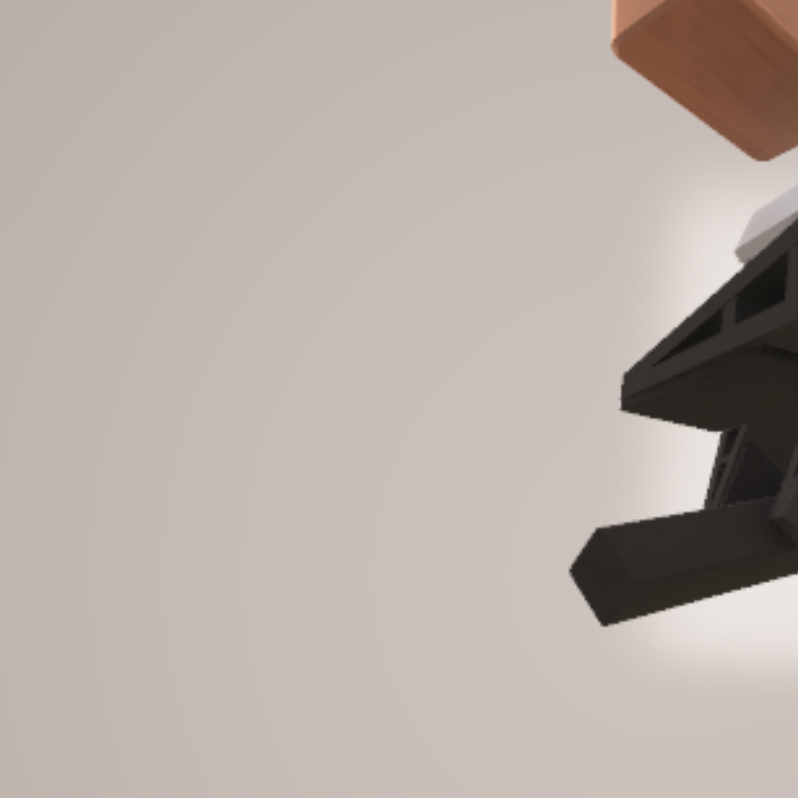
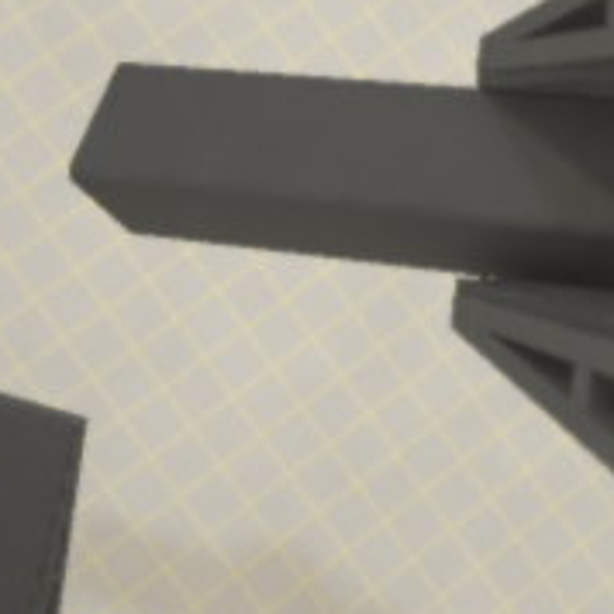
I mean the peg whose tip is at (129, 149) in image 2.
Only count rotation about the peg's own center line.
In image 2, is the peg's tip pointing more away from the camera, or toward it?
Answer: Away
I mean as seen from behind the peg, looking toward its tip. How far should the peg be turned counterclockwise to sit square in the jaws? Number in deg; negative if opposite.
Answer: 27
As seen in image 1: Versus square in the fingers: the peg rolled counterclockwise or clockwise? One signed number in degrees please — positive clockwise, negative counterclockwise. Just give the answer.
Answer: -27
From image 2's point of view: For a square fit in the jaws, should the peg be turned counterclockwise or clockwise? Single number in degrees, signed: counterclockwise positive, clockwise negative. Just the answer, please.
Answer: 27
